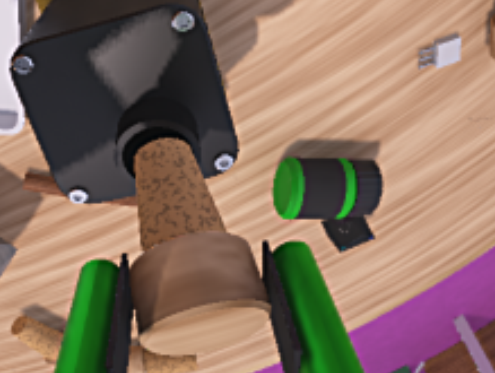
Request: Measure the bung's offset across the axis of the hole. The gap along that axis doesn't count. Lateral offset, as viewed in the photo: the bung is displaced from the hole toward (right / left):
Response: Right

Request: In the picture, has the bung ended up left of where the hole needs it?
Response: No

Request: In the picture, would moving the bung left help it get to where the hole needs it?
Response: Yes

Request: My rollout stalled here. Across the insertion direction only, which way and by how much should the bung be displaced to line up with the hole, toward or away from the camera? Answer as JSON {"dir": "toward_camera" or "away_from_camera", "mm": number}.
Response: {"dir": "away_from_camera", "mm": 6}

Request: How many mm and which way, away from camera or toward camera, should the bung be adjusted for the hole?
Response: 6 mm away from the camera.

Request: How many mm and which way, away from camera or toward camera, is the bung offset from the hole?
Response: 6 mm toward the camera.

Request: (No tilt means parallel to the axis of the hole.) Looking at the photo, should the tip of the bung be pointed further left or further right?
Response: It should be pointed further right.

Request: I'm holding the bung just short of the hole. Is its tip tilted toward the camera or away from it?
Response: Toward the camera.

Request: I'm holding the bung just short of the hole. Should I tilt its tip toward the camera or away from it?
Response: Away from the camera.

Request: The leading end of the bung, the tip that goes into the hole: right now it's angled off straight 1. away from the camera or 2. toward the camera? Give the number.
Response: 2
